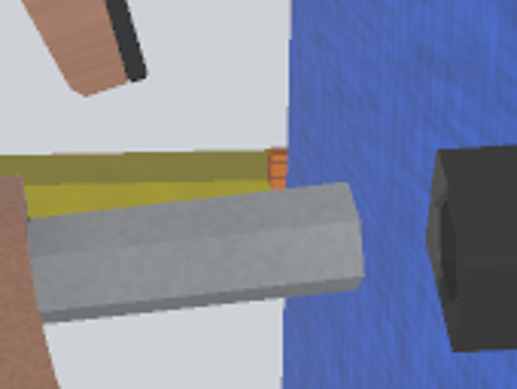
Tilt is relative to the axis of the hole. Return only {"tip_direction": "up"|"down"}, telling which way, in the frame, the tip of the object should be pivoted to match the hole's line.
{"tip_direction": "down"}
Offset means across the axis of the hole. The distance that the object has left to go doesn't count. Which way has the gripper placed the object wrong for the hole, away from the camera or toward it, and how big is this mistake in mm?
Toward the camera, 4.5 mm.
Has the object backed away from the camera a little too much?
No
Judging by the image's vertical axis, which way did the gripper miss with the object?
Up
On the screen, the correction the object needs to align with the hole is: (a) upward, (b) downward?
(b) downward
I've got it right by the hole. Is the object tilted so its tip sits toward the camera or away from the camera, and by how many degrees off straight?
Tip away from the camera, 3°
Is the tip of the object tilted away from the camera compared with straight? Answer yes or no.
yes
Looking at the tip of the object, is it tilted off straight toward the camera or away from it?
Away
